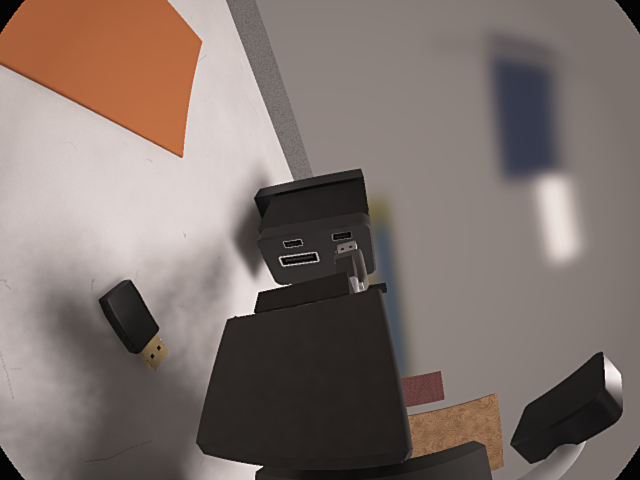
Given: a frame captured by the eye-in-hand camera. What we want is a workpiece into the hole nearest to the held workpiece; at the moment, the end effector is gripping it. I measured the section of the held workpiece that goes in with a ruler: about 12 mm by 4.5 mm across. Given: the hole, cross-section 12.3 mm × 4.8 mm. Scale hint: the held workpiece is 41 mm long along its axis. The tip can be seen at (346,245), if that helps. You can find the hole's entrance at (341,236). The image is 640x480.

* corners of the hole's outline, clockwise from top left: (332,234), (350,231), (351,237), (333,240)
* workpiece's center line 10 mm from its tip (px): (348,255)
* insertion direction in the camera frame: [0.05, -0.60, 0.80]
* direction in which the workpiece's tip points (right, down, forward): [0.00, -0.58, 0.82]
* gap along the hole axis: 6 mm
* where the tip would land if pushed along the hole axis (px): (346,239)
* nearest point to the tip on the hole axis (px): (342,241)

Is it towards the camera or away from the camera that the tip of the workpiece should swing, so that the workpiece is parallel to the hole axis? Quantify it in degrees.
towards, 1°

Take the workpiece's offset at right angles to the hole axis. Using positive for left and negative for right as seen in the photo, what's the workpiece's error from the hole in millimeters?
-3 mm

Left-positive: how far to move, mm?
3 mm

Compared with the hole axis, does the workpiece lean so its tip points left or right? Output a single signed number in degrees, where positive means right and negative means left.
-3

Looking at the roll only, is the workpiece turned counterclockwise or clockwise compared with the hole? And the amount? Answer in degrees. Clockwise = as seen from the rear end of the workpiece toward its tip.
counterclockwise, 6°

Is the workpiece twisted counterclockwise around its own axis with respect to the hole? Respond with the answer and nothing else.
yes

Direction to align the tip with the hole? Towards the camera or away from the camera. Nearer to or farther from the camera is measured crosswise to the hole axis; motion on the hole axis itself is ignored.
towards

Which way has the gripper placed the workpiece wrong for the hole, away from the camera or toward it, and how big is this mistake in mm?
Away from the camera, 3 mm.
